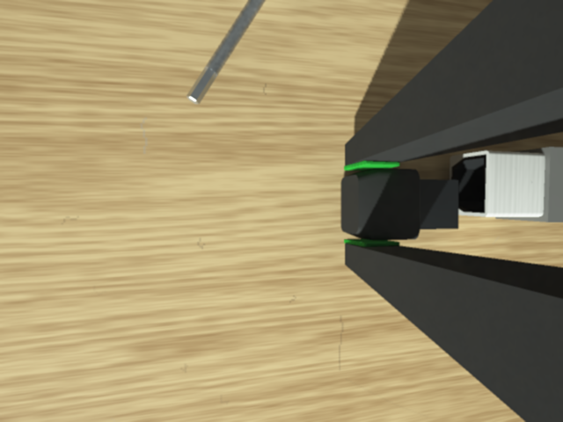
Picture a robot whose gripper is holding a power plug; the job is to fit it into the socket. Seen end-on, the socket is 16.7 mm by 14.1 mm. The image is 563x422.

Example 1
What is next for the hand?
Twist the power plug 2.1° clockwise, as seen from its rear end. Shift the power plug 7.0 mm toward the top of the picture and 2.4 mm toward the viewer. Then guide it straight in.
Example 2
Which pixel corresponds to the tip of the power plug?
(445, 204)
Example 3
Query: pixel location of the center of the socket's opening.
(467, 184)
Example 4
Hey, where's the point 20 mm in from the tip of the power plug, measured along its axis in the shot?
(393, 204)
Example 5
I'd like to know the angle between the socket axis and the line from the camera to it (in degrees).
49.8
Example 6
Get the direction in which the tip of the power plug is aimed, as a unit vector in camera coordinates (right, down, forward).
[0.97, 0.00, 0.25]
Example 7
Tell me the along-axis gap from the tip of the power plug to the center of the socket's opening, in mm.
6.6
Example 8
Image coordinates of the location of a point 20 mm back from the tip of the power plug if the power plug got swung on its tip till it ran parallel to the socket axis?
(393, 204)
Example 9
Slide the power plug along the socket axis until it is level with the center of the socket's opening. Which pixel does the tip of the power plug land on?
(461, 204)
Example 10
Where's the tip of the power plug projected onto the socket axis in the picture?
(451, 184)
